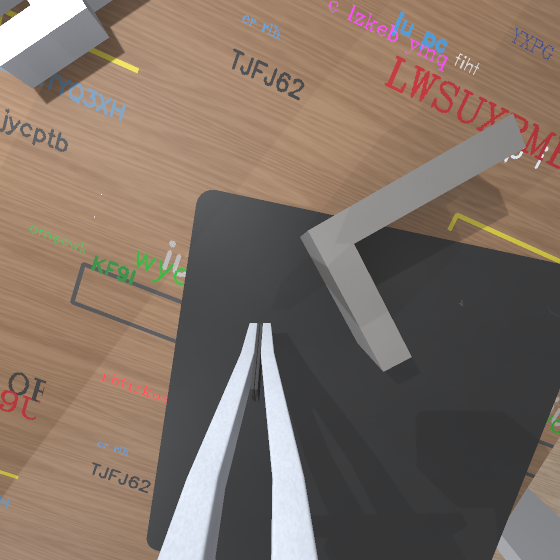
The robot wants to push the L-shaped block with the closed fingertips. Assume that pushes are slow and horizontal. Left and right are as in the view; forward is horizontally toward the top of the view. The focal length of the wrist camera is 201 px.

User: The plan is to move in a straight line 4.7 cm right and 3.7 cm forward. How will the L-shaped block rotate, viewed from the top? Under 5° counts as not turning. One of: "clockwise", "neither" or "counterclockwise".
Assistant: neither
